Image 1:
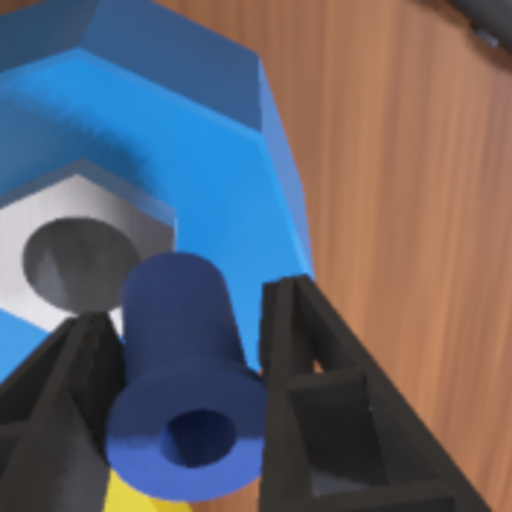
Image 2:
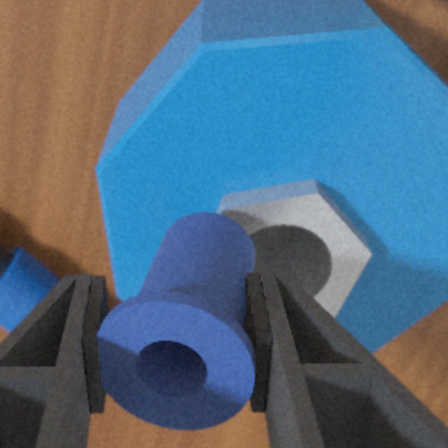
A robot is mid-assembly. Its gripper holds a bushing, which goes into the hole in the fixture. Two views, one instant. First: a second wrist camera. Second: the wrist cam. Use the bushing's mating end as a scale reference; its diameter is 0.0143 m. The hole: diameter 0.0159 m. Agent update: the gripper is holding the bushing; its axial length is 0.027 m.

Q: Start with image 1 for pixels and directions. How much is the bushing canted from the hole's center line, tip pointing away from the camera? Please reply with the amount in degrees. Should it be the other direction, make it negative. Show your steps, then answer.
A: Tip at (174, 297)
20 mm back along its center line: (191, 396)
If it were straight, that would be at (164, 398)
The difference has a component of 5.3 px toward the camera
At about 6.66 px/mm, that's 5.3 / 6.66 = 0.8 mm
Its back end leans asin(0.8 / 20) = 2° that way, so its tip points away from the camera
Answer: 2
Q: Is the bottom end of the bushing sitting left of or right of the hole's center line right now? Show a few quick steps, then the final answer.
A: Tip at (174, 297), hole at (82, 267)
Gap along the axis ≈ 4.3 mm
Pushed straight in, it lands at (176, 279)
Its miss has a component of 94.9 px right
Scale that way ≈ 7.52 px/mm
Offset = 94.9 / 7.52 = 12.6 mm
Answer: Right
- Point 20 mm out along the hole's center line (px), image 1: (56, 362)
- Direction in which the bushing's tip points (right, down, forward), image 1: [-0.21, -0.56, 0.80]
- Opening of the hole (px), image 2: (280, 268)
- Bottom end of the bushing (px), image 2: (207, 254)
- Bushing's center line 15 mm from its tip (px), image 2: (189, 311)
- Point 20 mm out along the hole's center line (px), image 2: (293, 350)
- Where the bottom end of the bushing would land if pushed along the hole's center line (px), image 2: (208, 239)
